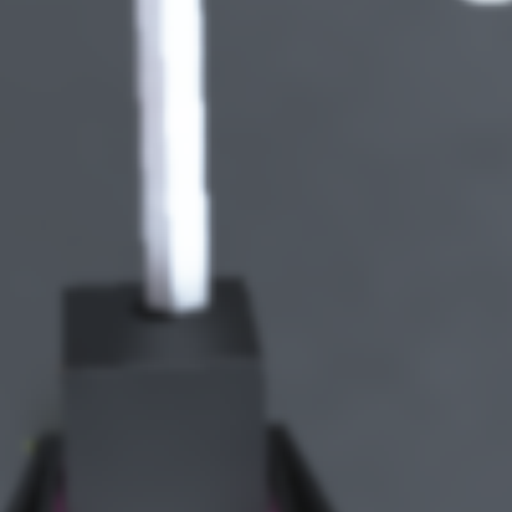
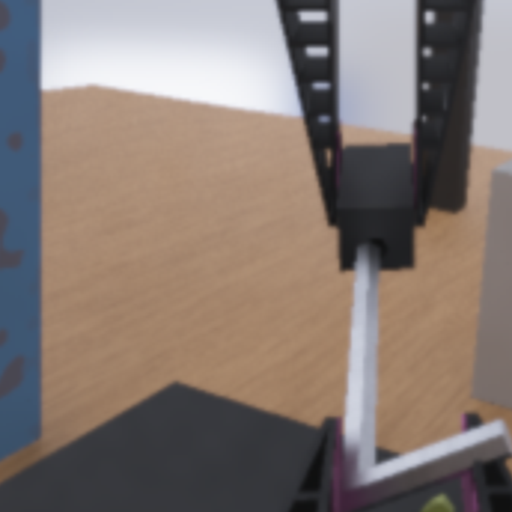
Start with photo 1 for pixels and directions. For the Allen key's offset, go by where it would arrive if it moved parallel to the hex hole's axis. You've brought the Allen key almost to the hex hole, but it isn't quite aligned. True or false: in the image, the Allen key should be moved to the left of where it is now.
True
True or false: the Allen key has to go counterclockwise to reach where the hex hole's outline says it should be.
False.
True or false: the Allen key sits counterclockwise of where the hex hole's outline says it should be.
True.
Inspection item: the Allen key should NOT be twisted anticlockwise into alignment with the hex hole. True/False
True
